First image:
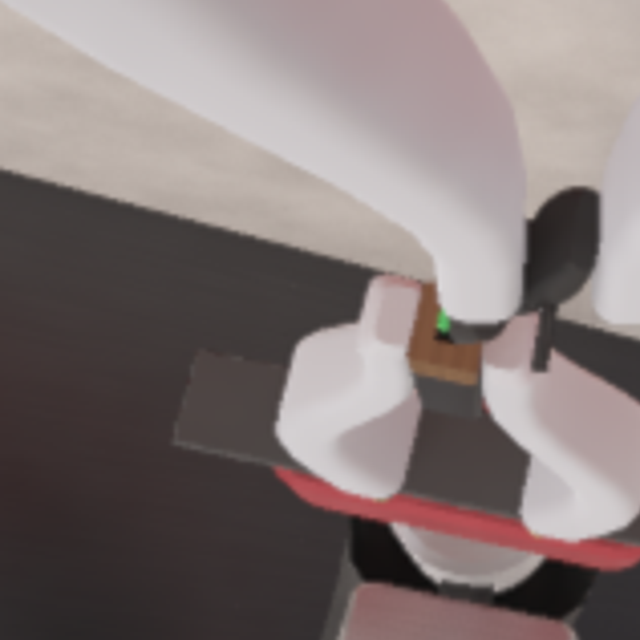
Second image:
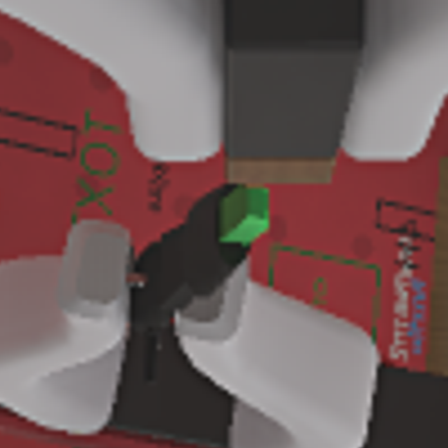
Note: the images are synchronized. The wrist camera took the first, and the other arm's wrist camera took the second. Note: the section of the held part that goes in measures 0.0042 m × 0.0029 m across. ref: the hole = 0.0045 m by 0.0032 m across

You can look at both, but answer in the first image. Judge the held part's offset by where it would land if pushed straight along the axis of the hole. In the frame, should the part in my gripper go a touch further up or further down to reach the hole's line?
up

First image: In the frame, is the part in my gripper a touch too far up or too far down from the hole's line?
down

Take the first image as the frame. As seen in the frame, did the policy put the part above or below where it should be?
Below

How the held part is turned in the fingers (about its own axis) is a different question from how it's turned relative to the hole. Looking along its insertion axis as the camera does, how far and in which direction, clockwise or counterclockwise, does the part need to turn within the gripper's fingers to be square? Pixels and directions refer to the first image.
It needs to turn 9° counterclockwise in the fingers.

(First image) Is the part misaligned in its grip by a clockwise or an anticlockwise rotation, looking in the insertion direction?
Clockwise

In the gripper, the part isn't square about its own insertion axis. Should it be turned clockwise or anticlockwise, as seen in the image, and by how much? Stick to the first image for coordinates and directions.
anticlockwise, 9°

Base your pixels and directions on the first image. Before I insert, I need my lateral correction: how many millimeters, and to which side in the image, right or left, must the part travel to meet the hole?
0.8 mm, left

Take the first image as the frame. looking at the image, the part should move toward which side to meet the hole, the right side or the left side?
the left side

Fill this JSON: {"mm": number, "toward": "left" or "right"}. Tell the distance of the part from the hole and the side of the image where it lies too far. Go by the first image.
{"mm": 0.8, "toward": "right"}

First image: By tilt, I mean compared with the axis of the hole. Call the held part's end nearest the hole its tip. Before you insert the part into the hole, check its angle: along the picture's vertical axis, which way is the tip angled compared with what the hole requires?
Up

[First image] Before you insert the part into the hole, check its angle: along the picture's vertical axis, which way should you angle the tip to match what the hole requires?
Down

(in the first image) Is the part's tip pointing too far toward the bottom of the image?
No

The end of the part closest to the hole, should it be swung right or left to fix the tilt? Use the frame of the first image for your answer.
It should be swung right.
